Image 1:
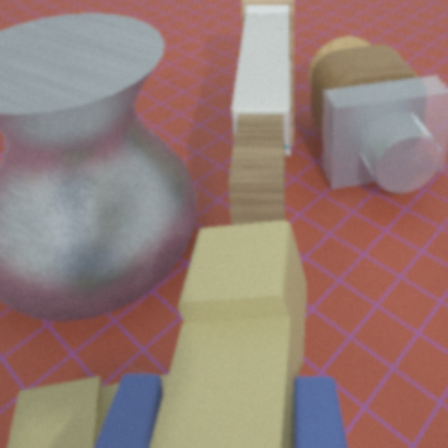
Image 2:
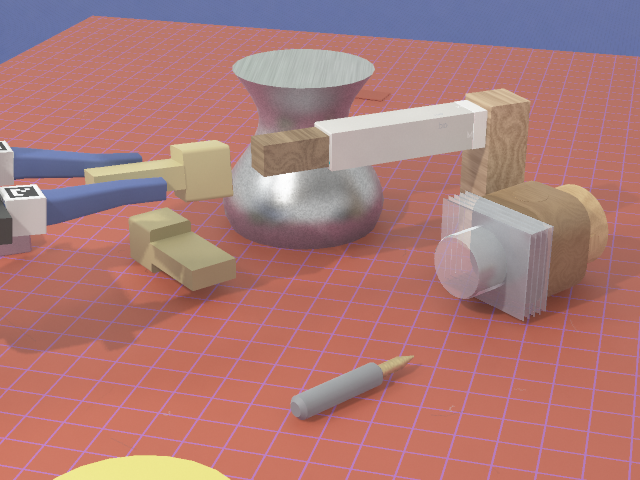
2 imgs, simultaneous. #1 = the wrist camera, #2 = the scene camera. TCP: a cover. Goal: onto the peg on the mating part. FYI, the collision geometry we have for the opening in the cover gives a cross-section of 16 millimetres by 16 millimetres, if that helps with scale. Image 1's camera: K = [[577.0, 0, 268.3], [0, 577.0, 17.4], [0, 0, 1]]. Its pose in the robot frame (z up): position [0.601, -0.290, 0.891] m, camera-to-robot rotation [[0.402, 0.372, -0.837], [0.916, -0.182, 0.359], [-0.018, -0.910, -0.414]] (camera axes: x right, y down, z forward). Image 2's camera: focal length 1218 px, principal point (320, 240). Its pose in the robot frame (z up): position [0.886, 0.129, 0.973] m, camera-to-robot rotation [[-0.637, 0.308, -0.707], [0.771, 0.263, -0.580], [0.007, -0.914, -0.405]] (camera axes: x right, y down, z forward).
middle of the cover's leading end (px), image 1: (253, 258)
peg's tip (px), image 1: (257, 204)
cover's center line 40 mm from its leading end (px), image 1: (228, 415)
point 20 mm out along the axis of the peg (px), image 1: (253, 259)
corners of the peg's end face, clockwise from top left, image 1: (228, 182), (284, 182), (284, 224), (231, 224)
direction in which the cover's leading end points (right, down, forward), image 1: [0.10, -0.42, 0.90]
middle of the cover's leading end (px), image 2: (224, 167)
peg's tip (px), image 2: (257, 156)
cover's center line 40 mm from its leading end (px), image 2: (141, 178)
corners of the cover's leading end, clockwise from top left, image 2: (215, 139), (229, 145), (233, 196), (219, 189)
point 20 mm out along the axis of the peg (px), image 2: (218, 162)
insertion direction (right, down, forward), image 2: [0.90, -0.17, 0.39]
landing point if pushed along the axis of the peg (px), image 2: (257, 162)
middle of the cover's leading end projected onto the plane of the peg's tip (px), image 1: (256, 212)

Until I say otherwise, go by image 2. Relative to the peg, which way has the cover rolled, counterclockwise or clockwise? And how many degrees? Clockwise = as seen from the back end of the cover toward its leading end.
counterclockwise, 12°

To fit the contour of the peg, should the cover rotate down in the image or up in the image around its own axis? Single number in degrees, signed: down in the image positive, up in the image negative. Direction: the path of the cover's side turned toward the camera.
12

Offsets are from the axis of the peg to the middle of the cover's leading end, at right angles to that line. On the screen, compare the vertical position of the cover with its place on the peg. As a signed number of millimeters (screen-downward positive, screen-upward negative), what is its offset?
+2.9 mm

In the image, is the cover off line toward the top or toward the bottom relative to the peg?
Toward the bottom

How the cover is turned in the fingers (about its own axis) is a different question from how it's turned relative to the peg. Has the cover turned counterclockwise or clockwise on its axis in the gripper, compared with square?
counterclockwise

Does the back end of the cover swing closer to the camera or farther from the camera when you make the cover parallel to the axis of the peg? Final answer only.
closer

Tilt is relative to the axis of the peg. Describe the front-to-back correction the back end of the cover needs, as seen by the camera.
Leaning toward the camera

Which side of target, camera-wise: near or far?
Far.

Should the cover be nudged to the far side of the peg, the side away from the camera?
No

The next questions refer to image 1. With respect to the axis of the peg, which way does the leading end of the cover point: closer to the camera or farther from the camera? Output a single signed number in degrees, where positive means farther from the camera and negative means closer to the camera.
0
